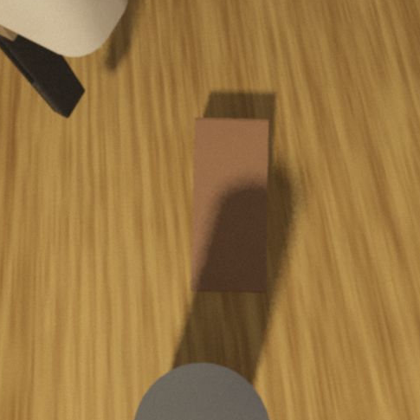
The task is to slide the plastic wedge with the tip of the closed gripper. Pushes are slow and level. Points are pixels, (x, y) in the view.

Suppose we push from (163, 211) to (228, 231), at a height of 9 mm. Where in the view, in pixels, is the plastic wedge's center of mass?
(229, 187)

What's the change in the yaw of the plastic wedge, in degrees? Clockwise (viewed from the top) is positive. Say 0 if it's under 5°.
-35
